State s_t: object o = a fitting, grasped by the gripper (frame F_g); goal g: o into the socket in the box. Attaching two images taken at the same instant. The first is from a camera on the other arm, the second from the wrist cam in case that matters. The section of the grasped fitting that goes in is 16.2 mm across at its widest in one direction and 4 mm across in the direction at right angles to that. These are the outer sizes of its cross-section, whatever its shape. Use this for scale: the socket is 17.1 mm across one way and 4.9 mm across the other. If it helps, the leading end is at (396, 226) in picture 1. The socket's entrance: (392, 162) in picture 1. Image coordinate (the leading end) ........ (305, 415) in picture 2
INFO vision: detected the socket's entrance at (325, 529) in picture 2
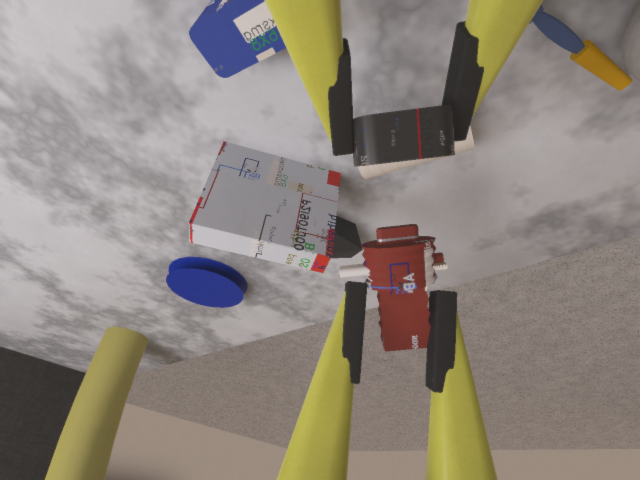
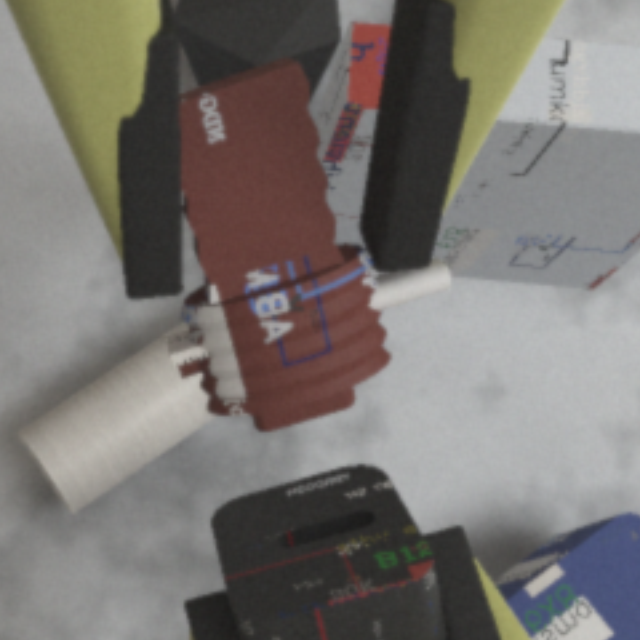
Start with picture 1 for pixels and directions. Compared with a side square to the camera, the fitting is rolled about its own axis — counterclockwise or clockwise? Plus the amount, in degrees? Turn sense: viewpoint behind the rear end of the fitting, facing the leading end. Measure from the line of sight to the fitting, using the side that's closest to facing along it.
Clockwise, 9°
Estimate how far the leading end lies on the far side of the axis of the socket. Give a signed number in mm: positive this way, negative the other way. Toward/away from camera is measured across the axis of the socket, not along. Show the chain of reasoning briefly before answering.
Picture 1: leading end at (396, 226), socket at (392, 162)
Picture 2: leading end at (305, 415), socket at (325, 529)
Let g be the gap along the axis, d the offset away from picture 1's camera, and s the offset to the right in picture 1
s ≈ 0.0 mm
In picture 1 it looks 24.6 mm out along the axis: 1.0 g - 0.01 d = 24.6
In picture 2 it looks 18.0 mm out along the axis: 0.82 g + 0.56 d - 0.14 s = 18.0
Solving: g = 24.6 mm, d = -3.8 mm
=> -3.8
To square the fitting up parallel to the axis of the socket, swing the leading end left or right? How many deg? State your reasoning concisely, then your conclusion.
Leading end at (396, 226)
50 mm back along its center line: (405, 343)
If it were straight, that would be at (405, 345)
The difference has a component of 0.3 px left
At about 2.47 px/mm, that's 0.3 / 2.47 = 0.1 mm
Its rear end leans asin(0.1 / 50) = 0° that way
=> 0°
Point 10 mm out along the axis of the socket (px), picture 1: (394, 188)
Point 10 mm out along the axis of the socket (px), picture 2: (314, 481)
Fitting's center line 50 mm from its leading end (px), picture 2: (227, 86)
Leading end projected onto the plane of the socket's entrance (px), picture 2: (334, 540)
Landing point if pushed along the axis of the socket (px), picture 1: (391, 162)
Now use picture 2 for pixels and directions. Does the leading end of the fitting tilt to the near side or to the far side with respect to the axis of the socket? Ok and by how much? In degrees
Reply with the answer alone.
Near side, 1°
